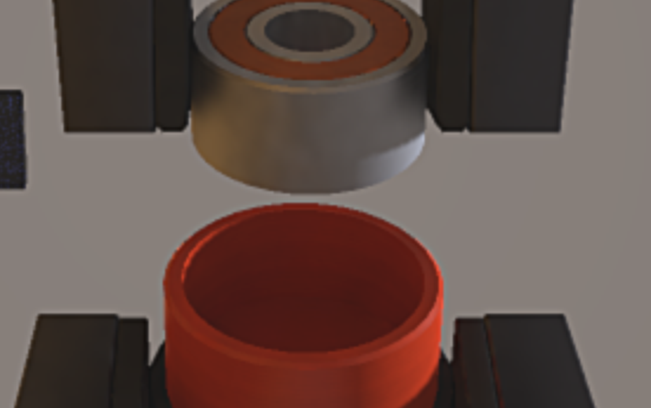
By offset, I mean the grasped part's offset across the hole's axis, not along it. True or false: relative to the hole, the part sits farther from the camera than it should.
True

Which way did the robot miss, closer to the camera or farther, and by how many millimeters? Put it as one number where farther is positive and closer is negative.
+6.1 mm

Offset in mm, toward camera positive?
-6.1 mm
